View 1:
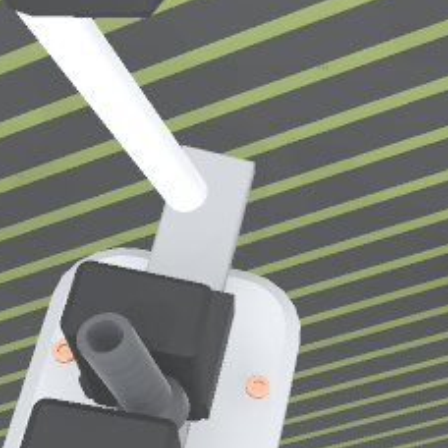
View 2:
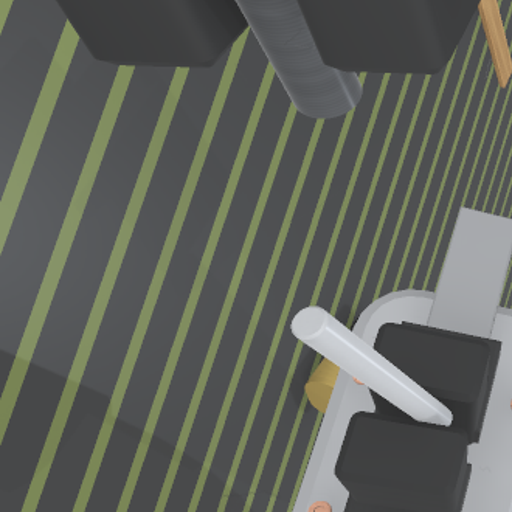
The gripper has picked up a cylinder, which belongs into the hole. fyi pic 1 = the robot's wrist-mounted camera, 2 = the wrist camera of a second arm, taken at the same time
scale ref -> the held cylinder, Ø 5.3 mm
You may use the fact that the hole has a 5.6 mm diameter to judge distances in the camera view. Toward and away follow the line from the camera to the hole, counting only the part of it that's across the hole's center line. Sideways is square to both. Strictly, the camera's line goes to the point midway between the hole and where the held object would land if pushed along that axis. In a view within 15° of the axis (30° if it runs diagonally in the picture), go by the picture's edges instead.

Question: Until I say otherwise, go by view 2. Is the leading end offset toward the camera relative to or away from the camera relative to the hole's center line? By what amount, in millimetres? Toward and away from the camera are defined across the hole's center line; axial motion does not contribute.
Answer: Toward, 8.5 mm
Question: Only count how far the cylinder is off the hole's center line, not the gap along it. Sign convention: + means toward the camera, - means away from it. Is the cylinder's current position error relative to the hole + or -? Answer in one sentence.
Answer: The error is +.
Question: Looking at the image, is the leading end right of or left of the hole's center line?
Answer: Left
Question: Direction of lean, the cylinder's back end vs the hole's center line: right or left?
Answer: Right
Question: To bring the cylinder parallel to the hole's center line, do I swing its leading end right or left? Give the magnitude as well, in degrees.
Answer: Right, 8°
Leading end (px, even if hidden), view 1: (187, 195)
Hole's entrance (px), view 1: (104, 336)
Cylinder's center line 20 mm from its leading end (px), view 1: (122, 105)
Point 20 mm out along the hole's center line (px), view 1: (56, 267)
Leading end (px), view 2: (308, 321)
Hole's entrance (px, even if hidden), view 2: (327, 93)
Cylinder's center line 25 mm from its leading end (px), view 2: (383, 377)
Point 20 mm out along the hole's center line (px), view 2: (376, 191)
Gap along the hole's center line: 29.0 mm
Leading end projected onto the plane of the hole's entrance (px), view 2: (210, 202)
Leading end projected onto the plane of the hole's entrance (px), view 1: (234, 304)
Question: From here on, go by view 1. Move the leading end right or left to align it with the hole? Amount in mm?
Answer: Left, 18.6 mm
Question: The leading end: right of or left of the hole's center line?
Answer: Right
